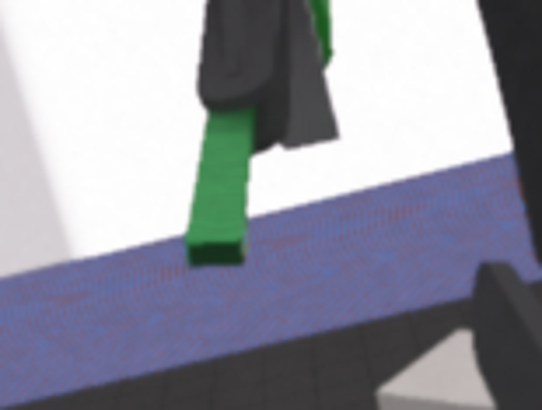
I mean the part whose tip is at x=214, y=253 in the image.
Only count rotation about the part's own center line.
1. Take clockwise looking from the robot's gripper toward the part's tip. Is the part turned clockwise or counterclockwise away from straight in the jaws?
counterclockwise
